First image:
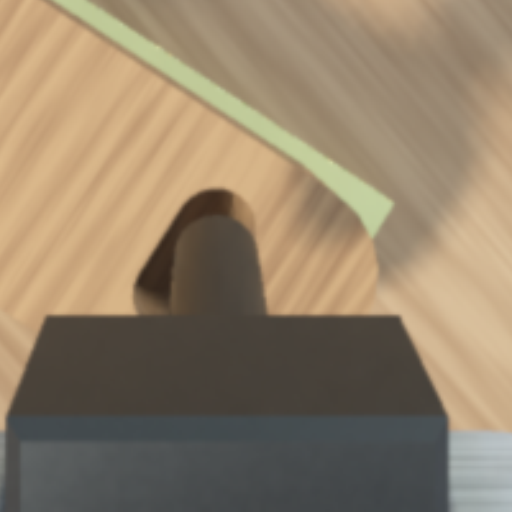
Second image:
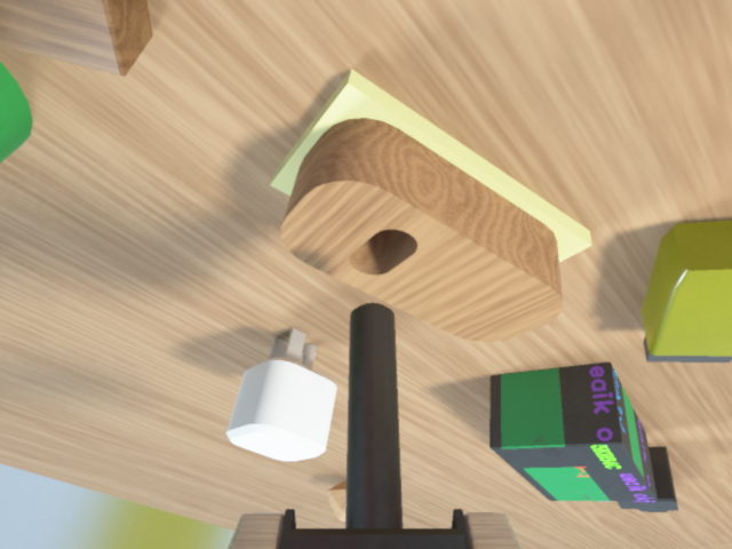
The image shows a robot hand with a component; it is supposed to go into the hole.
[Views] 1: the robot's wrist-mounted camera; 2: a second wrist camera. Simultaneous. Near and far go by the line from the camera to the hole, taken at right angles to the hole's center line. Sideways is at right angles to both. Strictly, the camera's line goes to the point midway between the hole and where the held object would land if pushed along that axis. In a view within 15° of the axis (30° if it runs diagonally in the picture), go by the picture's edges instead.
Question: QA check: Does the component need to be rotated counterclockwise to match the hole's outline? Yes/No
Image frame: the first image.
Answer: No

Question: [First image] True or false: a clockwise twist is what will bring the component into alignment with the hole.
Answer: True

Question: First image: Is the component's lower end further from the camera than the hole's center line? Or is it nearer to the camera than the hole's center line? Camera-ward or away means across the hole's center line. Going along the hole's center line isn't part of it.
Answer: nearer

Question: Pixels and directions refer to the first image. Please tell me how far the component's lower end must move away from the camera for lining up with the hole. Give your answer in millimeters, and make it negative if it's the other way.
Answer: 1

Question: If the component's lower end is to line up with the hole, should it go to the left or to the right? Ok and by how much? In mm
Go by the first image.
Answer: left, 1 mm

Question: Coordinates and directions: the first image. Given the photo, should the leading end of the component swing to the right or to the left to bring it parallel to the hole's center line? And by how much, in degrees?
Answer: left, 8°
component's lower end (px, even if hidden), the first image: (216, 296)
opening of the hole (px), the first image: (195, 261)
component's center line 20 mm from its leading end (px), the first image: (218, 369)
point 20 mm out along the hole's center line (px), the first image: (219, 314)
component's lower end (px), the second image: (372, 323)
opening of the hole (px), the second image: (382, 253)
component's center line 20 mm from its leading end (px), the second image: (372, 415)
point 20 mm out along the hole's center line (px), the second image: (370, 329)
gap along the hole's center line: 18 mm
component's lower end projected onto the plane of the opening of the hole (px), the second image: (382, 256)
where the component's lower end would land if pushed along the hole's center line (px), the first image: (195, 251)
